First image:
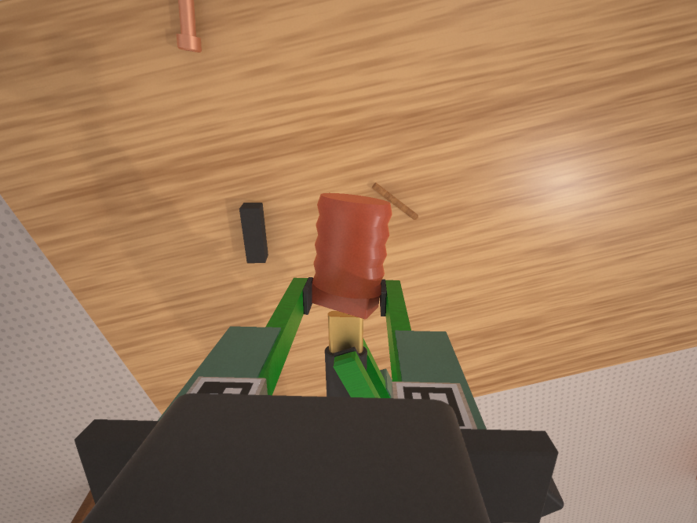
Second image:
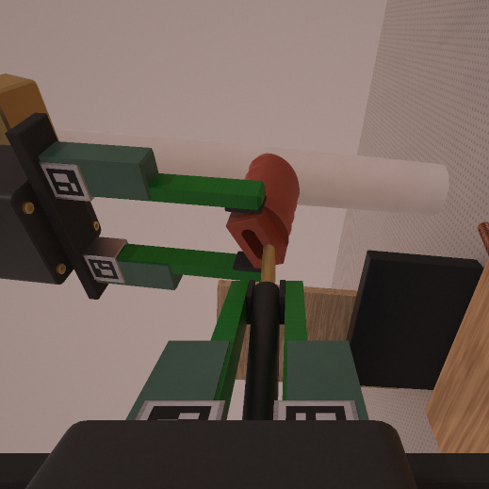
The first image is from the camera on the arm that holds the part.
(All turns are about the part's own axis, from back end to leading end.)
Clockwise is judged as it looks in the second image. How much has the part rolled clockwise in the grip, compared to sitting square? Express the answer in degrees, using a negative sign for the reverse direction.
-23
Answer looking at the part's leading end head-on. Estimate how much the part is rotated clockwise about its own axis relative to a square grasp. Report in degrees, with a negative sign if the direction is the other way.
-23
